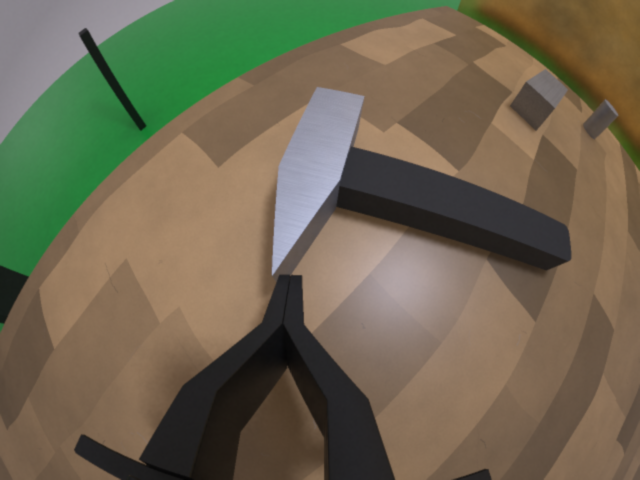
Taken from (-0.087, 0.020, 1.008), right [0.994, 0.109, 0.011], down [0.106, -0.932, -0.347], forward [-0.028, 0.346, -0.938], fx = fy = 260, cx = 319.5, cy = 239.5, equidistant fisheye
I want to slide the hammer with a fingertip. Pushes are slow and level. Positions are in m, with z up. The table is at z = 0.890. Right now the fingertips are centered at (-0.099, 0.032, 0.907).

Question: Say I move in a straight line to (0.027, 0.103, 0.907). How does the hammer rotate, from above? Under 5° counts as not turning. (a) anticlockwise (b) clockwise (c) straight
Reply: a

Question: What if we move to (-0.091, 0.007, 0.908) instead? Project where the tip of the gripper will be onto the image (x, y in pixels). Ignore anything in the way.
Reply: (303, 362)
